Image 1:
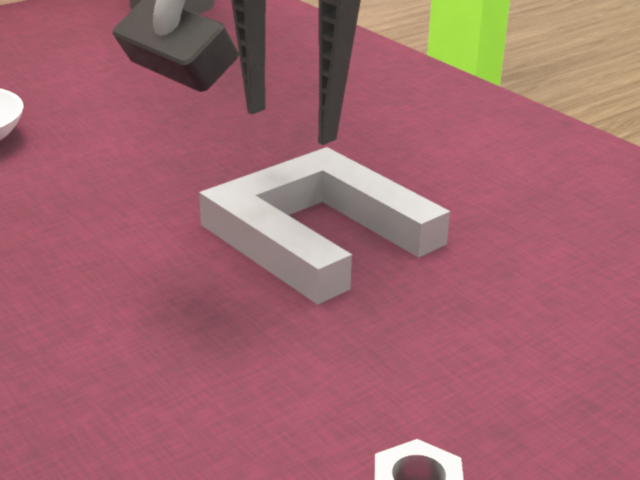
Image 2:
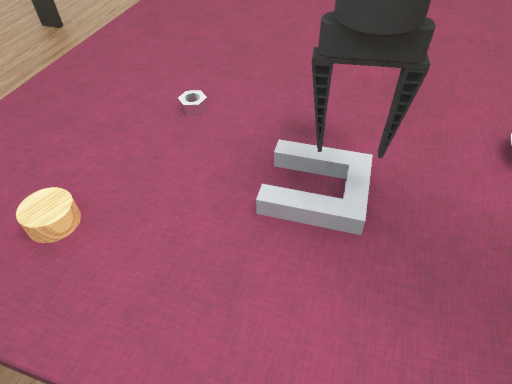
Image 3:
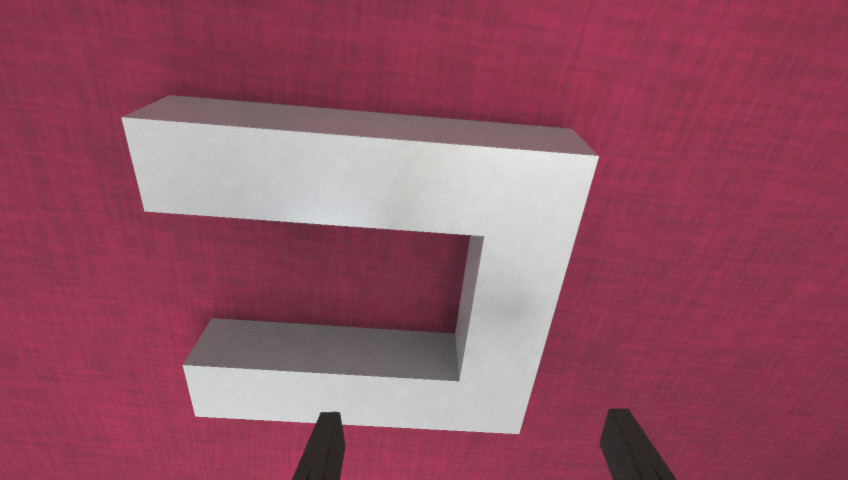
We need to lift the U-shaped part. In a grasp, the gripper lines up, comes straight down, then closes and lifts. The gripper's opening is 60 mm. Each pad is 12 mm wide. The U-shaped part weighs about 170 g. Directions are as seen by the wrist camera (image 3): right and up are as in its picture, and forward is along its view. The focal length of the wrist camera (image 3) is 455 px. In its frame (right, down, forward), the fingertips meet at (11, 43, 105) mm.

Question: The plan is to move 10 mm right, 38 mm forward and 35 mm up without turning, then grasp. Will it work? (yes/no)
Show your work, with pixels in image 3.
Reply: Open fingertips: (397, 267) and (588, 264)
Their height above the table: 17 mm
Way in: clear.
The fingers overlap it by 7 mm from their tips.
Width at the pads: 26 mm
Once gripped, the pads press on it head-on.
Weight: about 170 g
Center of mass: (393, 287), 41 mm horizontally from the middle of where it's gripped
The pads can hold that.
Answer: yes
